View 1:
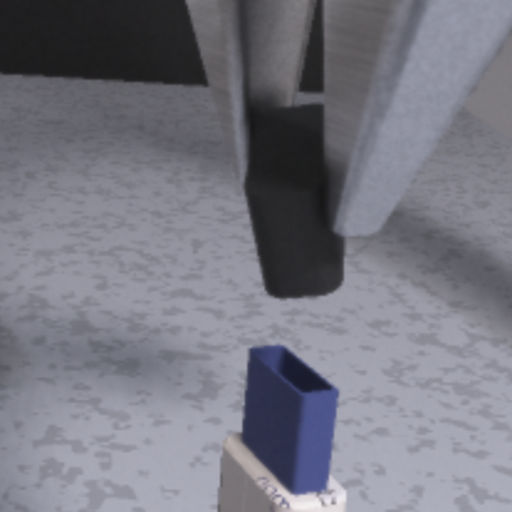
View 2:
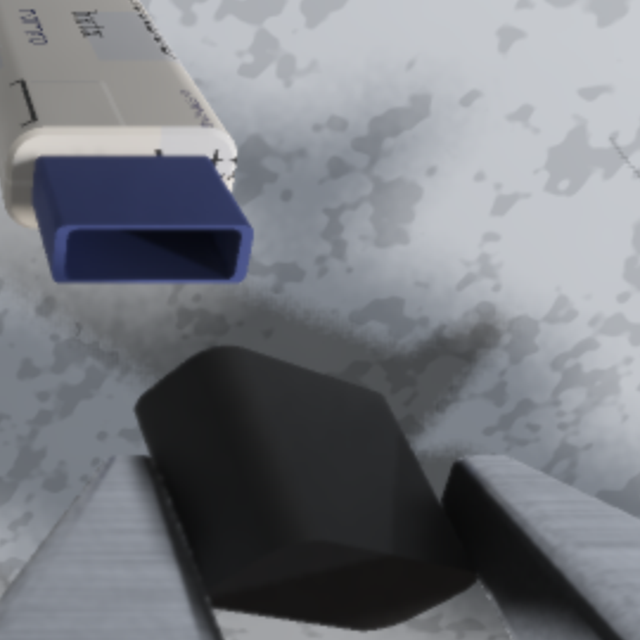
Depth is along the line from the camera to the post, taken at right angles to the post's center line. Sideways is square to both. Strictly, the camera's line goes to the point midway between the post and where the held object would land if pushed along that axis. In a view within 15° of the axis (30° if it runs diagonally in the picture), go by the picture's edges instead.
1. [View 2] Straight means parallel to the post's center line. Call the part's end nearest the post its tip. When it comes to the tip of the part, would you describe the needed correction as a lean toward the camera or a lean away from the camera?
Away

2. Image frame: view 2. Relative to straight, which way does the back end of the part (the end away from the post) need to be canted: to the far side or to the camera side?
Camera side

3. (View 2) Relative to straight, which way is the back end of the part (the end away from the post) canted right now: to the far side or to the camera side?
Far side

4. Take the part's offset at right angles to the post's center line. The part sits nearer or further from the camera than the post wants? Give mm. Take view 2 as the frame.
Further, 4 mm.

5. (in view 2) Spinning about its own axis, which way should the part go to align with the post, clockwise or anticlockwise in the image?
It should go anticlockwise.

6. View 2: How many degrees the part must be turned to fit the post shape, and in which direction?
32° counterclockwise

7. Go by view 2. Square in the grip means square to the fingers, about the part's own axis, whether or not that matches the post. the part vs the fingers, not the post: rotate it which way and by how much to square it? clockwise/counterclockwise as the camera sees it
counterclockwise, 34°

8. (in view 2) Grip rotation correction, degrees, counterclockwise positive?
+34°

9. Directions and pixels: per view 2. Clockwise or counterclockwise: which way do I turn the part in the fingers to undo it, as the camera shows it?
counterclockwise

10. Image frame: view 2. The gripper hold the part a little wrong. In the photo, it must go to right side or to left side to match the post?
Left side
